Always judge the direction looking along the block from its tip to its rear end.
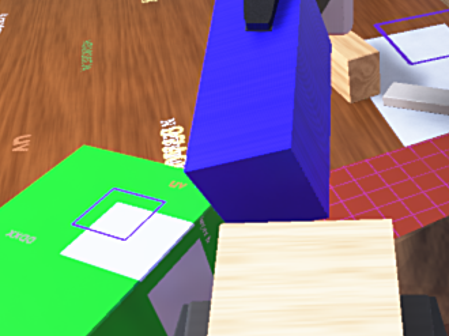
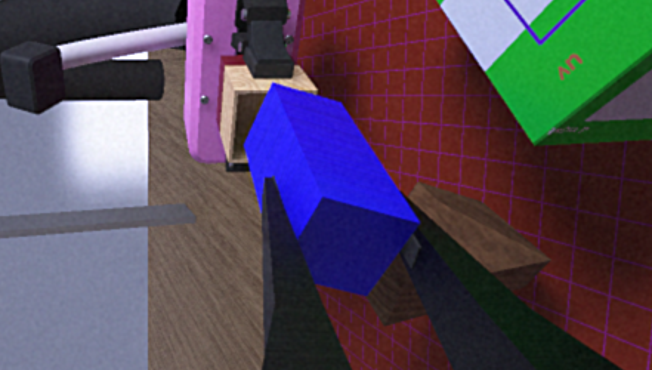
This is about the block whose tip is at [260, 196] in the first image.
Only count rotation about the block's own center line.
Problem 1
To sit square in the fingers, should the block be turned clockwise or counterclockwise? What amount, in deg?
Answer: Clockwise, 17°
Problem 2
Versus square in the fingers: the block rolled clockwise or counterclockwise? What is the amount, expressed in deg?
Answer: Counterclockwise, 17°
